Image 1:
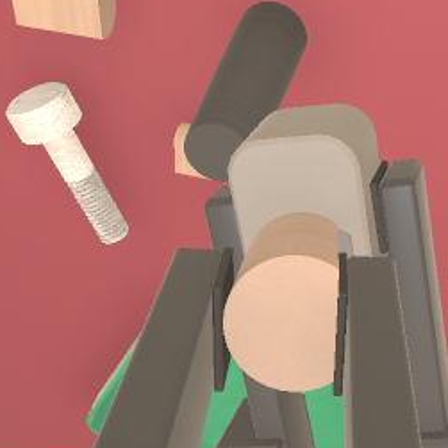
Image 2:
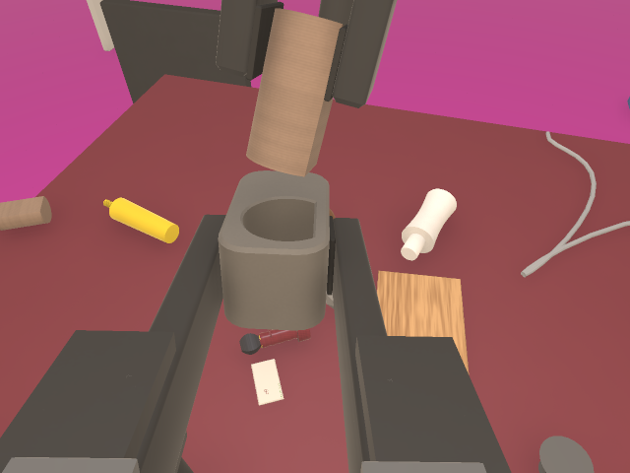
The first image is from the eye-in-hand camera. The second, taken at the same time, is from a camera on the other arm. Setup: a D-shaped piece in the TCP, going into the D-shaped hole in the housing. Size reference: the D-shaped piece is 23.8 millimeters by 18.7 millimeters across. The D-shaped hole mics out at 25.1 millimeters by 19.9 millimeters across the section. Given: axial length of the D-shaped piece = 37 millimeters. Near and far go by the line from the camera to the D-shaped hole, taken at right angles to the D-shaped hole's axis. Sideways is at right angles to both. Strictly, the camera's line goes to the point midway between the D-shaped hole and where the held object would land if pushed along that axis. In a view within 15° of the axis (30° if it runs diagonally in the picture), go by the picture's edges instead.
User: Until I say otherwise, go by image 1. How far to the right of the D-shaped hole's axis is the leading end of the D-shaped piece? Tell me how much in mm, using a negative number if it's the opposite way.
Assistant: -4.9

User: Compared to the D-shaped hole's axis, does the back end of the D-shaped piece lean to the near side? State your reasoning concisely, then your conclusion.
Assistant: Tip at [302, 268]
30 mm back along its center line: [297, 311]
If it were straight, that would be at [266, 342]
The difference has a component of 36.8 px to the near side
At about 4.79 px/mm, that's 36.8 / 4.79 = 7.7 mm
Its back end leans asin(7.7 / 30) = 15° that way, so its tip points to the far side
Final answer: Yes

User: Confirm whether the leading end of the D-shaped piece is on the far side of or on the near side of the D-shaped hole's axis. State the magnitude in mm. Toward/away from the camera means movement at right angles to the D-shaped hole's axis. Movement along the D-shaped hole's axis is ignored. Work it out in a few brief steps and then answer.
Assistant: Image 1: tip at [302, 268], D-shaped hole at [322, 279]
Image 2: tip at [287, 163], D-shaped hole at [287, 216]
Let g be the gap along the axis, d the offset away from image 1's camera, and s the offset to the right in image 1
s ≈ -4.9 mm
In image 1 it looks -0.4 mm out along the axis: 0.48 g + 0.88 d + 0.02 s = -0.4
In image 2 it looks 15.0 mm out along the axis: 0.88 g - 0.39 d - 0.27 s = 15.0
Solving: g = 12.4 mm, d = -7.1 mm
Final answer: 7.1 mm to the near side

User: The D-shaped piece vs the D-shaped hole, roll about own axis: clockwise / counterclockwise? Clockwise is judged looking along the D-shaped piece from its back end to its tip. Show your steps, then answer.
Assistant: Across its tip, its midline runs from [257, 266] to [347, 270]
Matched to the D-shaped hole, that would run from [257, 274] to [346, 263]
So it's rolled about 10° clockwise
Final answer: Clockwise

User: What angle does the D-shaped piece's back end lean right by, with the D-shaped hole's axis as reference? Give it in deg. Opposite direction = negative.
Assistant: 5

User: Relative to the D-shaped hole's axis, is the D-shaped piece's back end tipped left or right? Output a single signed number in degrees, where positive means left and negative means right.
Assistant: -5
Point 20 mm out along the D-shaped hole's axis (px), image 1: [303, 322]
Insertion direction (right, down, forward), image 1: [0.16, -0.46, 0.87]
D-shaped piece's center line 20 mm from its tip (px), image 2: [304, 91]
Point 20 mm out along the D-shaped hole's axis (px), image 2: [287, 148]
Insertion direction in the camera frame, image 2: [-0.03, 0.86, 0.51]
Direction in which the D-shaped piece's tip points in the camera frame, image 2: [-0.24, 0.91, 0.35]
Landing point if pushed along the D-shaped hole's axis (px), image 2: [287, 202]
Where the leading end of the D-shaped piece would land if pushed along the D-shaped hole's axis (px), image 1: [314, 244]

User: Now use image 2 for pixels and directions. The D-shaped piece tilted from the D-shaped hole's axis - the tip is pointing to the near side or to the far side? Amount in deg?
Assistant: 9° to the near side

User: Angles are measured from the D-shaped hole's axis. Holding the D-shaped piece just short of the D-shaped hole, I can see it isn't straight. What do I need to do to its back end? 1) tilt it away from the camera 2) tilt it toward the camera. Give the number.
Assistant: 2
